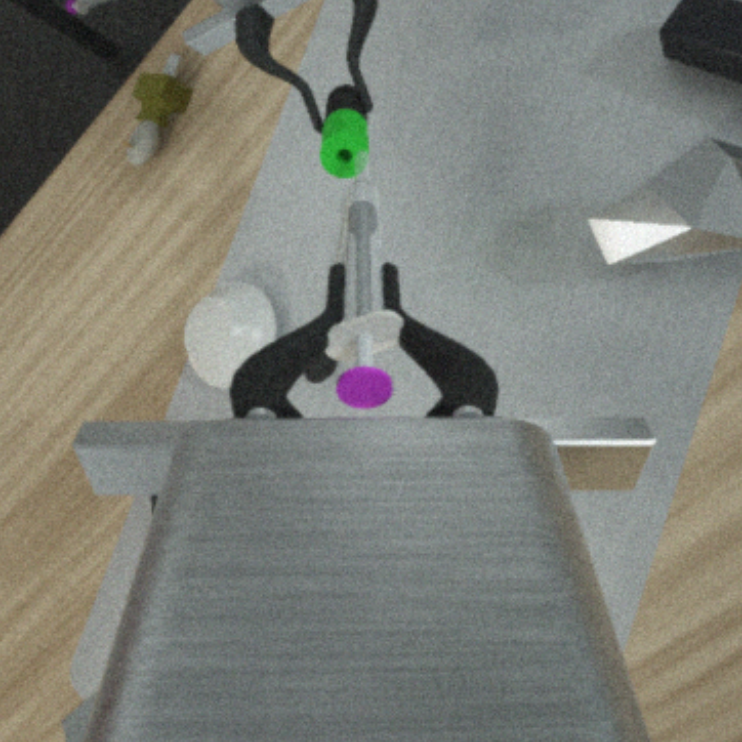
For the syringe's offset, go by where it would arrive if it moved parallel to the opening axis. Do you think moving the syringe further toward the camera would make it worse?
Yes

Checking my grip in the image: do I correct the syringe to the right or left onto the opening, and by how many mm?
Left, 6 mm

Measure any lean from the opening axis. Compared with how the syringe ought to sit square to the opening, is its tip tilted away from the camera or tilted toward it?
Toward it

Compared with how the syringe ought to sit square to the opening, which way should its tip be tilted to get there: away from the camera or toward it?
Away from the camera

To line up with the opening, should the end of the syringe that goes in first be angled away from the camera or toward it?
away
